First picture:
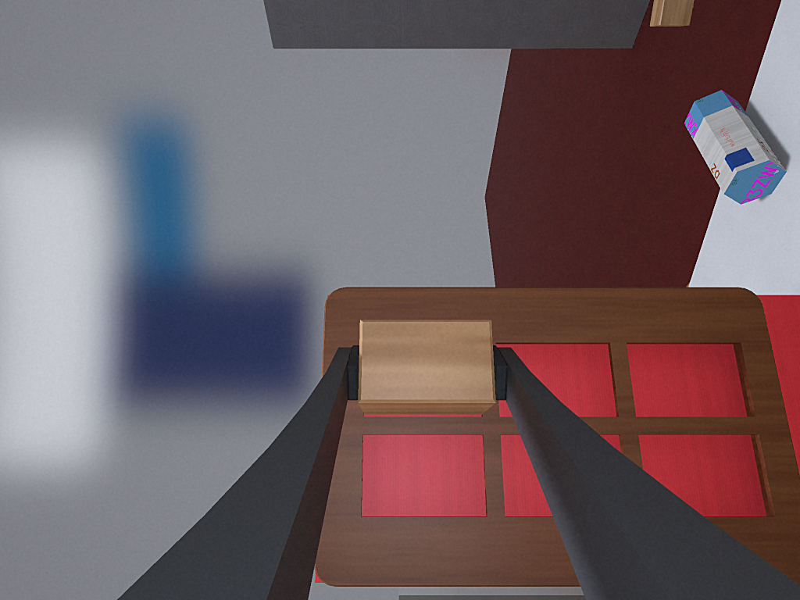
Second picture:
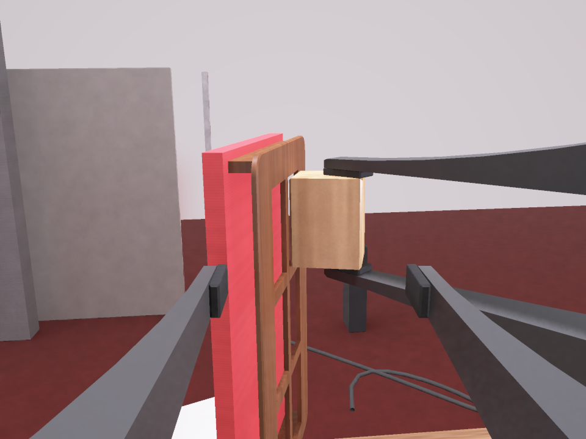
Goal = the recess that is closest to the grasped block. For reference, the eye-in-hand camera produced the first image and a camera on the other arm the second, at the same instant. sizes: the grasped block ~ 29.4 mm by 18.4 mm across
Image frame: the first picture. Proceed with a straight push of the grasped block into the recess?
Yes. It's lined up and straight, so push it straight in.
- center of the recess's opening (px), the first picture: (422, 379)
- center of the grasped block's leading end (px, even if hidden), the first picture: (422, 378)
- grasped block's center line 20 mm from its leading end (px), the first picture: (425, 362)
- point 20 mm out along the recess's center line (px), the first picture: (425, 363)
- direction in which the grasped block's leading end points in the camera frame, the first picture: [0.00, 0.31, 0.95]
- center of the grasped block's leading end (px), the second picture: (294, 217)
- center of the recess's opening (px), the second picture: (294, 217)
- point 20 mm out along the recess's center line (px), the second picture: (353, 218)
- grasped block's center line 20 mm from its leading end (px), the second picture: (353, 218)
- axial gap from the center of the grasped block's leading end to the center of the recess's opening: 0.2 mm
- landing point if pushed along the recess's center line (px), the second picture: (294, 217)
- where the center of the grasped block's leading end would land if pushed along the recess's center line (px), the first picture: (422, 378)
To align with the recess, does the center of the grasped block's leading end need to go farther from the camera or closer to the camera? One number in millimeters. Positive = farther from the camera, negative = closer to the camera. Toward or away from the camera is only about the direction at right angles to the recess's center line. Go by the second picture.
-0.1
